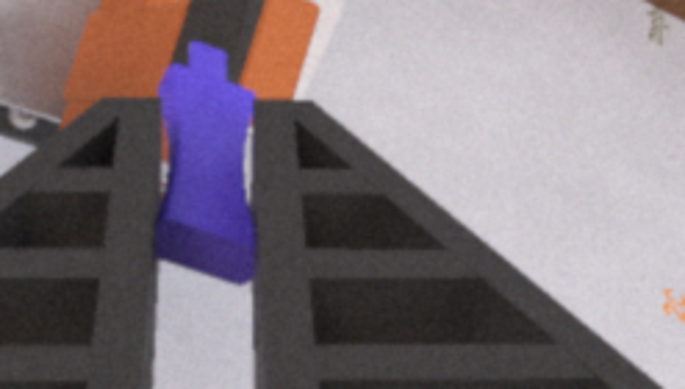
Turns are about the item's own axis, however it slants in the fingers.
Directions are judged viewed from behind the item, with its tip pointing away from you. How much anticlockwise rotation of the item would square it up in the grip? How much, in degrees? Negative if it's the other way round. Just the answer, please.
22
